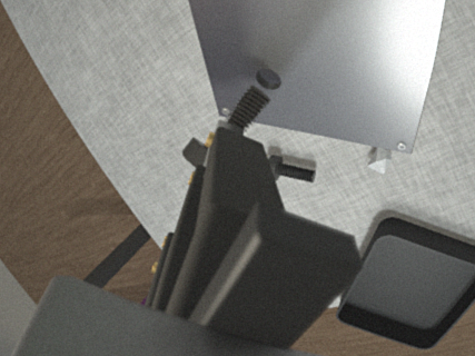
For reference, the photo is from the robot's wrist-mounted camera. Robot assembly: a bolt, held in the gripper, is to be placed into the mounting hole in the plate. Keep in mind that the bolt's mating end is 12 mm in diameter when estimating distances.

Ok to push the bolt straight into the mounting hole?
No. Tilt the bolt's back end 9.5° right and 33.8° towards the camera, pivoting on its tip. Then guide it straight in.
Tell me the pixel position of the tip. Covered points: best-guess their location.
(260, 92)
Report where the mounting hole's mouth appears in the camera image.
(268, 79)
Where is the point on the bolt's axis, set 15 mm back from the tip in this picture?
(239, 119)
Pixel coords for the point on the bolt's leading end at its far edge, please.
(261, 95)
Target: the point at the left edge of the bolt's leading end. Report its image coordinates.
(250, 84)
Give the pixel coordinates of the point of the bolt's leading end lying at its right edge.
(271, 101)
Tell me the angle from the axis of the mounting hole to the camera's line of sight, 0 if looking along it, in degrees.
45.4°
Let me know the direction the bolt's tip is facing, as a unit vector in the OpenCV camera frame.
[0.62, -0.79, 0.04]
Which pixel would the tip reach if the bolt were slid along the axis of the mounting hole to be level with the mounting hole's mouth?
(268, 79)
